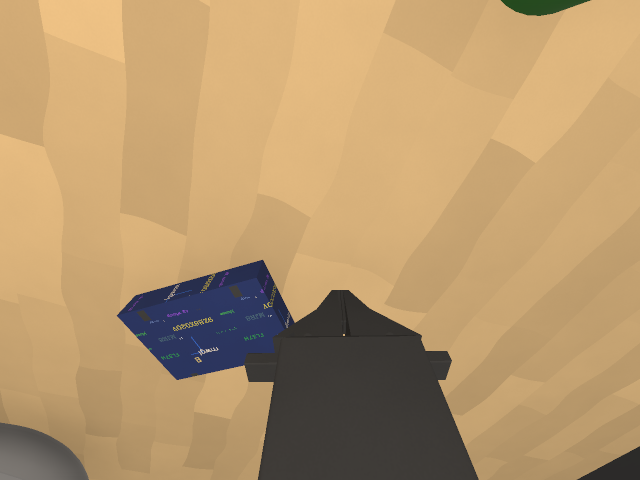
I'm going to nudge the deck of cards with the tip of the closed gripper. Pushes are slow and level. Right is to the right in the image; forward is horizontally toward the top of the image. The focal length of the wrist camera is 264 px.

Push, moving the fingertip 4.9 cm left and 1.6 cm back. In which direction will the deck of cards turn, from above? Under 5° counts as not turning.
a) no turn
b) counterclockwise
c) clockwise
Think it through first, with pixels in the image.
The push goes from (339, 295) to (264, 314).
In the image, it goes mostly left.
The center of mass is at (216, 324).
The push's line passes through the center of mass.
Pushing left, through the center of mass, slides it with almost no turn.
Answer: a

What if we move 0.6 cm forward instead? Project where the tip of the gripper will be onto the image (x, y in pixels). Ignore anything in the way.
(340, 287)
